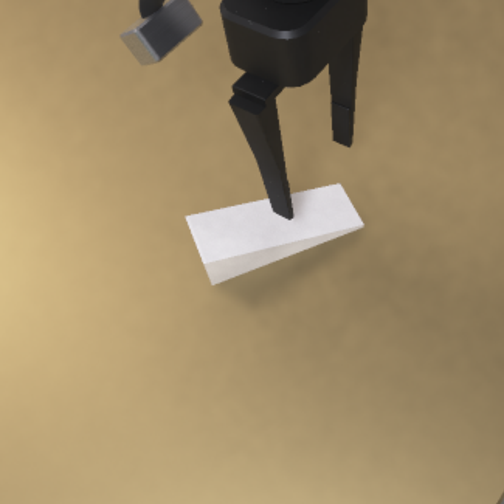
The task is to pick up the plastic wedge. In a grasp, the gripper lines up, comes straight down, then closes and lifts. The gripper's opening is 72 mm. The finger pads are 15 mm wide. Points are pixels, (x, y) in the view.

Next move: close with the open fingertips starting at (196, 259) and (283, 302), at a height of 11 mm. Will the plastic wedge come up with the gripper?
No.
